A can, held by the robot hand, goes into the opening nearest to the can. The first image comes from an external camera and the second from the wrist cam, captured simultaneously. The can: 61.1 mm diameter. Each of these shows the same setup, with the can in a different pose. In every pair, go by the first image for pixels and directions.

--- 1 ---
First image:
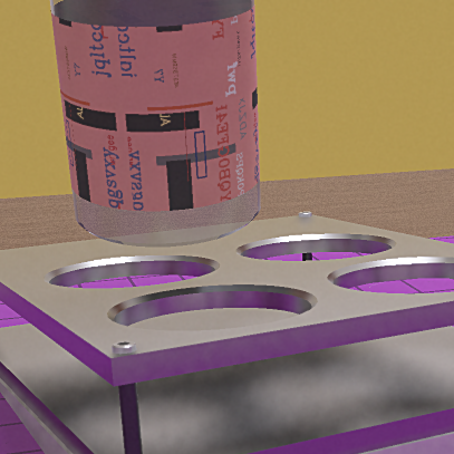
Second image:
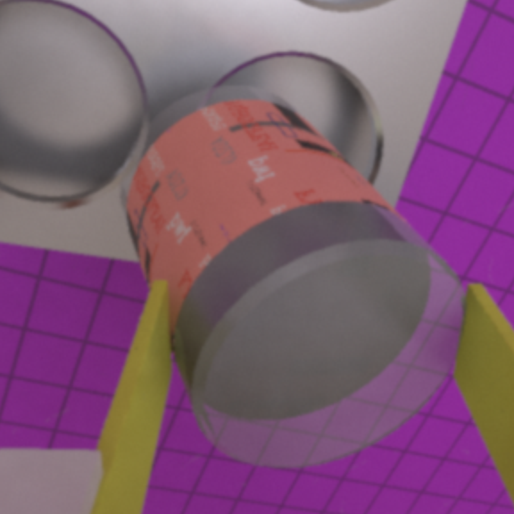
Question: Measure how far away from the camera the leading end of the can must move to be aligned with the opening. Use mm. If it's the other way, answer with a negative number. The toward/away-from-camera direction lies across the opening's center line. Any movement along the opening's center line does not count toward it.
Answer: -20.6

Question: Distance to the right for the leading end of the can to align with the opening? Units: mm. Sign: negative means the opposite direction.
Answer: 12.0

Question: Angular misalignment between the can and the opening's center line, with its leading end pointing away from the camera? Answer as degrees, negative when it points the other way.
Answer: 14.0

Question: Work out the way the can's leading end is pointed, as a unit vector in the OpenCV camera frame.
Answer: [0.01, 0.88, 0.47]

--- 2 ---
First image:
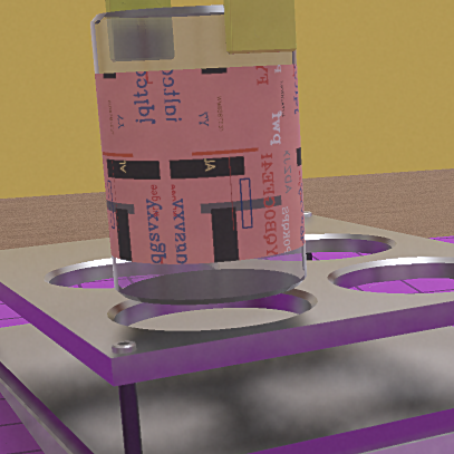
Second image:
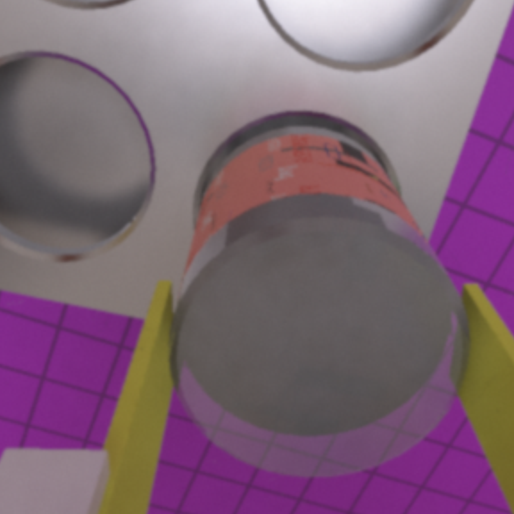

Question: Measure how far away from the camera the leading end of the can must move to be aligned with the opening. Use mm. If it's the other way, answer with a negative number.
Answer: 0.0

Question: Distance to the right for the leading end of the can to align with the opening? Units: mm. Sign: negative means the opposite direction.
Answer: 0.0

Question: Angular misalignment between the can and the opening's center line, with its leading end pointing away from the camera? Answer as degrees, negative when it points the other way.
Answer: 0.0

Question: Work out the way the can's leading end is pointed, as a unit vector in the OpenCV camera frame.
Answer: [0.05, 0.97, 0.24]

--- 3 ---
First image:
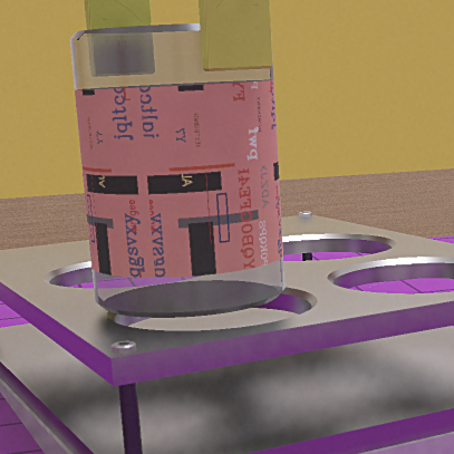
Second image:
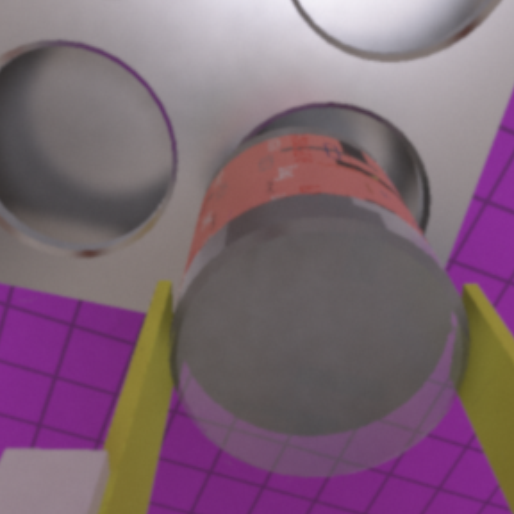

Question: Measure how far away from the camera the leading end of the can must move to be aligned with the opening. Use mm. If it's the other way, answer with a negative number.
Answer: -4.5

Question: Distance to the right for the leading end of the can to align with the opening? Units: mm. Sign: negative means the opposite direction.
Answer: 6.8

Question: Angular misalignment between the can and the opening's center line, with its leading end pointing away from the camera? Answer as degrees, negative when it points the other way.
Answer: 0.0

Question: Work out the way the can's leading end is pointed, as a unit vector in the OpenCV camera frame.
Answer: [0.05, 0.97, 0.24]
